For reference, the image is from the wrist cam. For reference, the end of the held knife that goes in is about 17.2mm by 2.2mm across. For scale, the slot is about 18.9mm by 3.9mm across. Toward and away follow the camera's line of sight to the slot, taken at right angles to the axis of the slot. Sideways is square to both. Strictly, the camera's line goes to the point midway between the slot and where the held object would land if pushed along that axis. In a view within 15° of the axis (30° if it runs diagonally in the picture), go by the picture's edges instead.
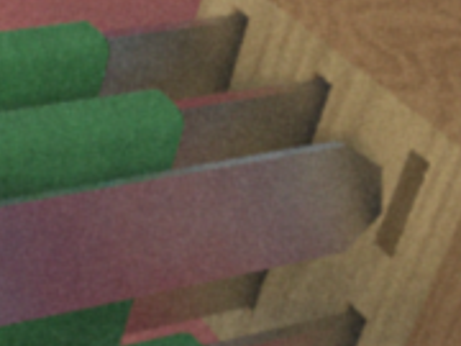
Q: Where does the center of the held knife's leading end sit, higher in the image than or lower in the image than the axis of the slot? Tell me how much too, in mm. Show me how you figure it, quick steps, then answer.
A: Tip at (380, 189), slot at (398, 204)
Gap along the axis ≈ 0.2 mm
Pushed straight in, it lands at (380, 188)
Its miss has a component of 18.9 px toward the top of the picture
Scale that way ≈ 6.76 px/mm
Offset = 18.9 / 6.76 = 2.8 mm
So: Higher, 2.8 mm

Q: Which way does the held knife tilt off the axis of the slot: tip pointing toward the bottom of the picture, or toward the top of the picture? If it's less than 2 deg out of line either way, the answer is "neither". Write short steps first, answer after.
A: Tip at (380, 189)
50 mm back along its center line: (112, 241)
If it were straight, that would be at (112, 241)
The difference has a component of 0.0 px toward the top of the picture
At about 7.26 px/mm, that's 0.0 / 7.26 = 0.0 mm
Its tail end leans asin(0.0 / 50) = 0° that way
So: neither

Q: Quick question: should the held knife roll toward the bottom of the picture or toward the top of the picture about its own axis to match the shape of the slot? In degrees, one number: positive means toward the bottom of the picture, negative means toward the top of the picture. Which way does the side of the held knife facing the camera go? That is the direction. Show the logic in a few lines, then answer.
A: Across its tip, its midline runs from (379, 212) to (380, 165)
Matched to the slot, that would run from (372, 207) to (387, 170)
So it's rolled about 21° toward the top of the picture
So: 21

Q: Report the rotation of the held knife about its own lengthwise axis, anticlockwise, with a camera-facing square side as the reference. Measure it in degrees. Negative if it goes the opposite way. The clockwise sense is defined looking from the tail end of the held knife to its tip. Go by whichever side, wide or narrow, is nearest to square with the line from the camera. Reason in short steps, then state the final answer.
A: Across its tip, its midline runs from (379, 212) to (380, 165)
Square to the camera, that would run from (388, 213) to (372, 165)
So it's rolled about 26° clockwise
So: -26

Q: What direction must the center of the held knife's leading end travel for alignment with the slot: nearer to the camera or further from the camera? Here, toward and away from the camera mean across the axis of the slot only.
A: Nearer

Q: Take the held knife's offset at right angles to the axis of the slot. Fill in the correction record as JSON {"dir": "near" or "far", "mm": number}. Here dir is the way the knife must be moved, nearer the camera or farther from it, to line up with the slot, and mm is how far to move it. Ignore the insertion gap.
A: {"dir": "near", "mm": 2.5}
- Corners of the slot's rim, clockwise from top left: (408, 148), (427, 164), (389, 259), (371, 242)
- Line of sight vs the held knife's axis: 47 deg
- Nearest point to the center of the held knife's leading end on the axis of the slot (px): (397, 204)
